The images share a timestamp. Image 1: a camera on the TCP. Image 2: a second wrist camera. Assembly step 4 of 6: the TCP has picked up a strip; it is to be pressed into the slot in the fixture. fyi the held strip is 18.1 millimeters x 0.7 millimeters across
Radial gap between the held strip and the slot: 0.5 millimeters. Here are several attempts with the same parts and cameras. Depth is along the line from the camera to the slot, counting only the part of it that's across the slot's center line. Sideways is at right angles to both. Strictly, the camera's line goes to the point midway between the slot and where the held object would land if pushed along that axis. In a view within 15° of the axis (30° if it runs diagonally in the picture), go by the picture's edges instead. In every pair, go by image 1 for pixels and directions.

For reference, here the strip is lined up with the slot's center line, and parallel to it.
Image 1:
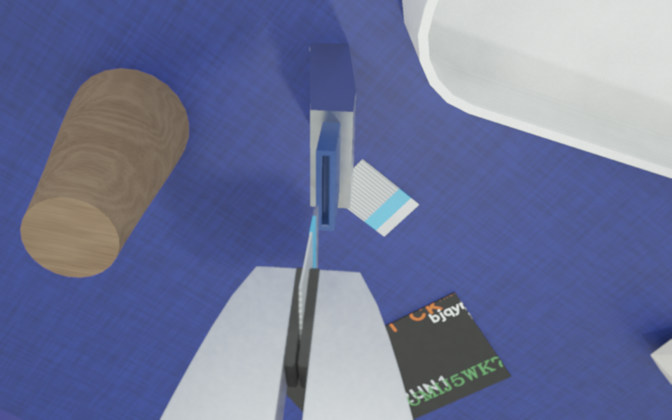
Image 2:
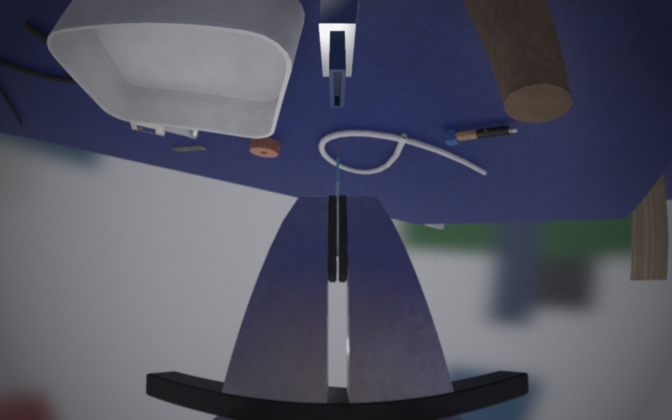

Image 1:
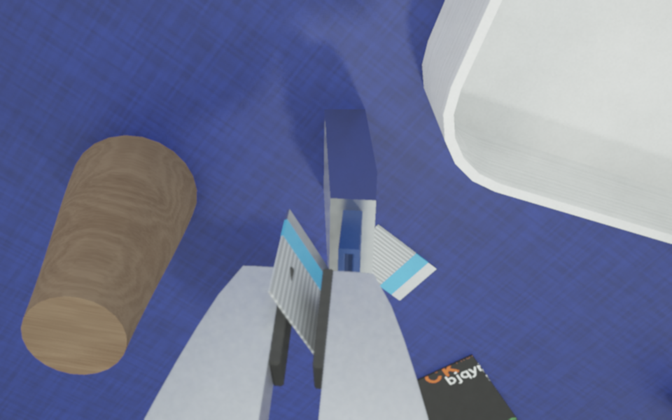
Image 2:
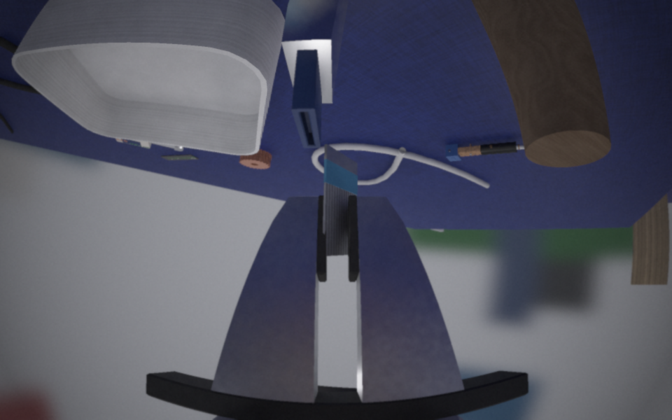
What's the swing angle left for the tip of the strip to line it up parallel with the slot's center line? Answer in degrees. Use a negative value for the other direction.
-1
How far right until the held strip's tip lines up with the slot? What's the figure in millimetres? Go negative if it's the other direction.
9.7
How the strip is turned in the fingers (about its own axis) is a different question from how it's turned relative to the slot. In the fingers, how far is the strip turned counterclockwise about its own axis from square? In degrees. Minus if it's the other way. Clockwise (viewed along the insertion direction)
30
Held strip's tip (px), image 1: (309, 241)
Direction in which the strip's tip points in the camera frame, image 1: [0.06, -0.51, 0.86]

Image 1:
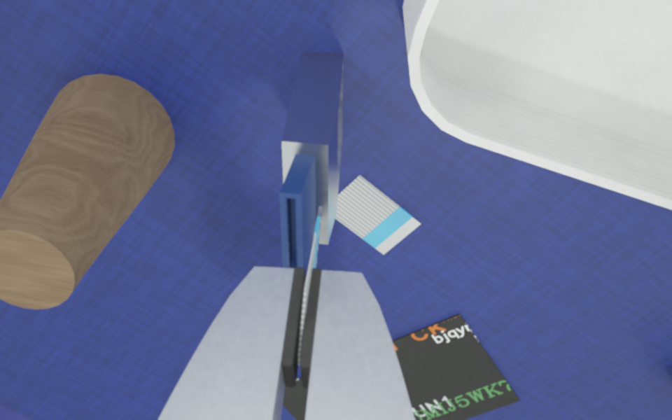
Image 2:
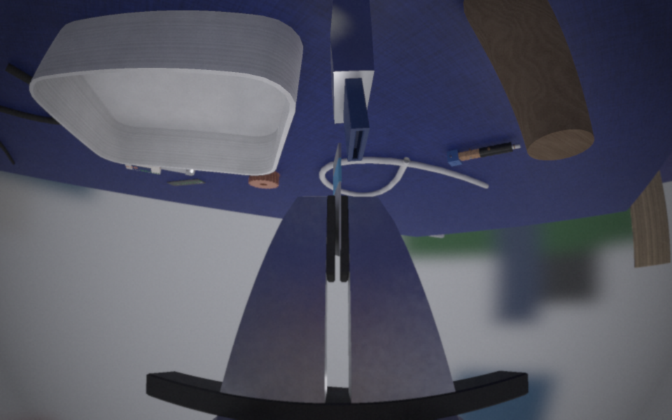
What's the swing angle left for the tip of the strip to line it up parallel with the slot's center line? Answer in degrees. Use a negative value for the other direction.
-3
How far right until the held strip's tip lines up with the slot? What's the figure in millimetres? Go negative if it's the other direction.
-5.6
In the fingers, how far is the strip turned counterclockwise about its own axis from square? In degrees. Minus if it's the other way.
-5
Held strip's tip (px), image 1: (317, 242)
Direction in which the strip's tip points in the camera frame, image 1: [0.08, -0.52, 0.85]

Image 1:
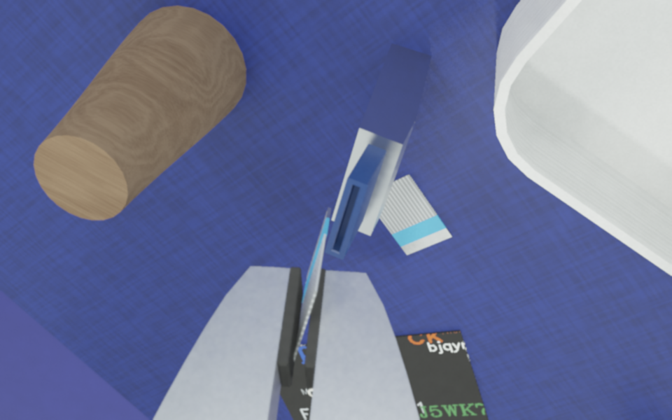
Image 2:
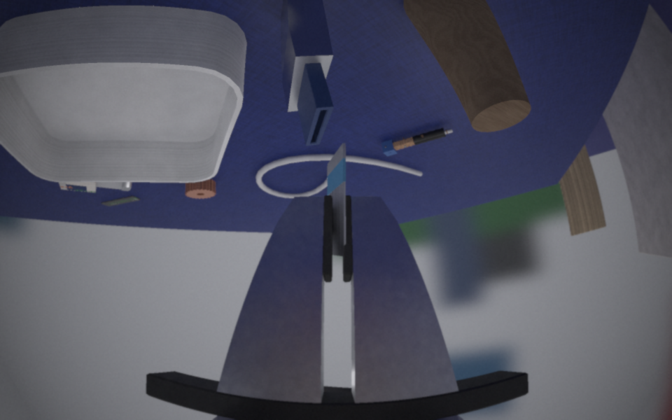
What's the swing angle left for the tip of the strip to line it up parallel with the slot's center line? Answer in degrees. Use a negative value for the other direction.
-12
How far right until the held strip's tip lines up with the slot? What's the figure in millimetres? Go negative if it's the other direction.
2.6
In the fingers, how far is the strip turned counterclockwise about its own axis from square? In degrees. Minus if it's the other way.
-14
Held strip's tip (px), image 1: (318, 242)
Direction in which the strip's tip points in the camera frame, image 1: [0.08, -0.52, 0.85]
